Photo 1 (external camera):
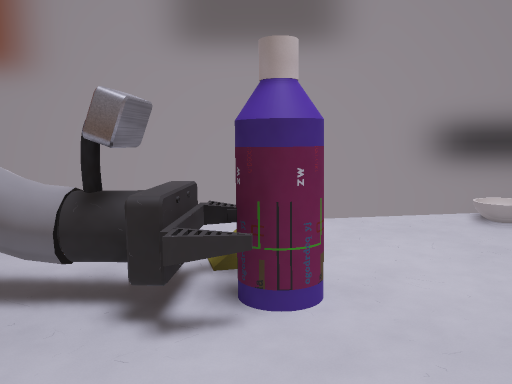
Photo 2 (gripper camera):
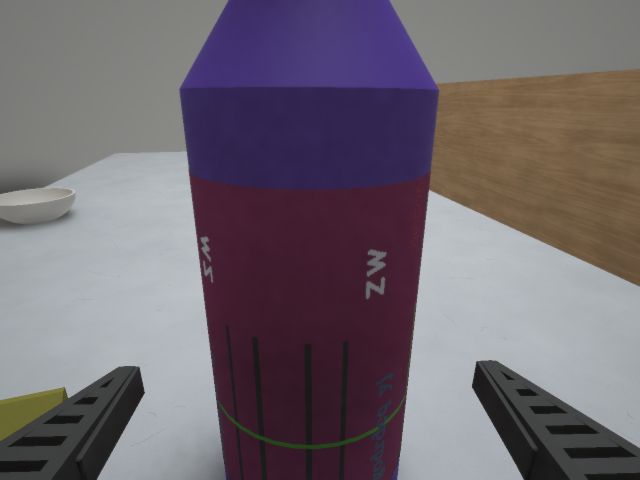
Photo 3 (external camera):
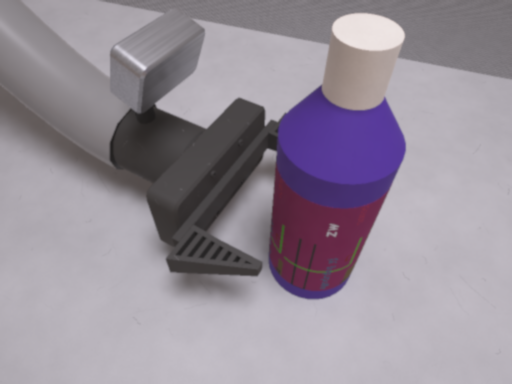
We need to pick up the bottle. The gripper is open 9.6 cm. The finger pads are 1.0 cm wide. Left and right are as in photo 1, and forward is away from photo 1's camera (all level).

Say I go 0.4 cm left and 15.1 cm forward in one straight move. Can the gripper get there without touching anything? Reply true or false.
false
